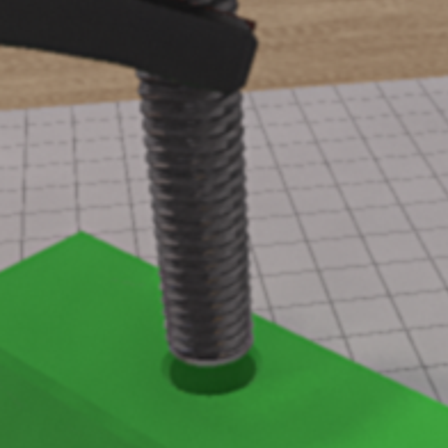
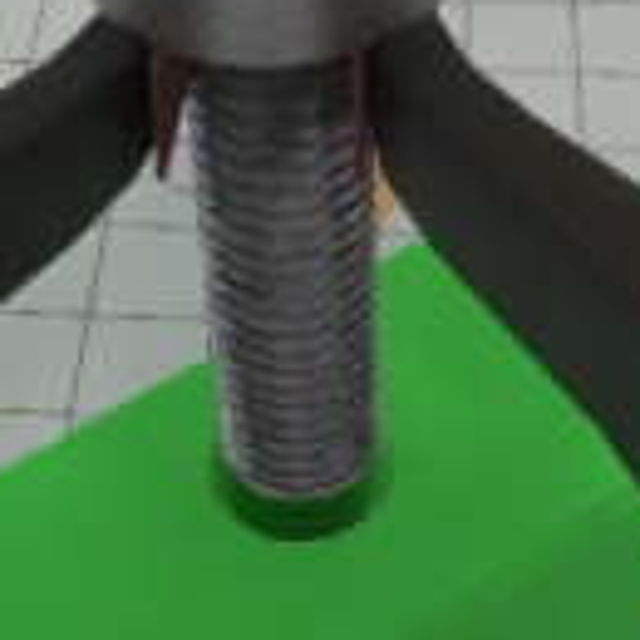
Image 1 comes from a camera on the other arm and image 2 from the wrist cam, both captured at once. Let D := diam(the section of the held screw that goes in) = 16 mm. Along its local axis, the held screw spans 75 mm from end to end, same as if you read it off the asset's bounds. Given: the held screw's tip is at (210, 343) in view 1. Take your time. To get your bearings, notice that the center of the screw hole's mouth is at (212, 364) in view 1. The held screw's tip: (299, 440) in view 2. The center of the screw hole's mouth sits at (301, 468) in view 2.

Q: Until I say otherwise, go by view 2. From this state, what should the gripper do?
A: It's lined up and straight, so slide it straight in.
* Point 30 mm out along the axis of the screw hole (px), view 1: (200, 214)
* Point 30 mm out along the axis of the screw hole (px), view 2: (289, 271)
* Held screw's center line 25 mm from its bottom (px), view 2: (289, 273)
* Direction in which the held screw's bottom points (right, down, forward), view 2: [0.00, 0.79, 0.62]
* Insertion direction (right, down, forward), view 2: [0.00, 0.79, 0.62]
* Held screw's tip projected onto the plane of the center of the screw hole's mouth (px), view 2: (301, 468)
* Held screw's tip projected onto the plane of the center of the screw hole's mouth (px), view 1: (212, 364)
